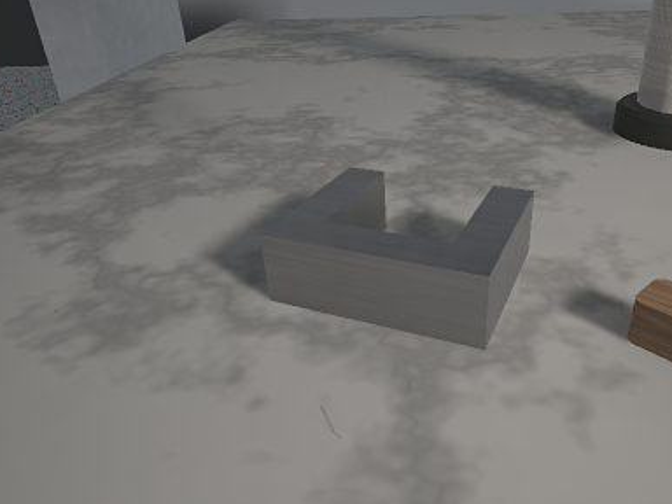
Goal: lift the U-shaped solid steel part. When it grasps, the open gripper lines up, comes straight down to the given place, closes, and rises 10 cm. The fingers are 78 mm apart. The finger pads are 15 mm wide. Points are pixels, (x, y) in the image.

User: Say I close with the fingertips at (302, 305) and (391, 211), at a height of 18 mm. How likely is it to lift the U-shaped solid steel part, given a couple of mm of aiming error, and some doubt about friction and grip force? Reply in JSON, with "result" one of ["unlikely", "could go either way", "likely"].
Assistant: {"result": "could go either way"}
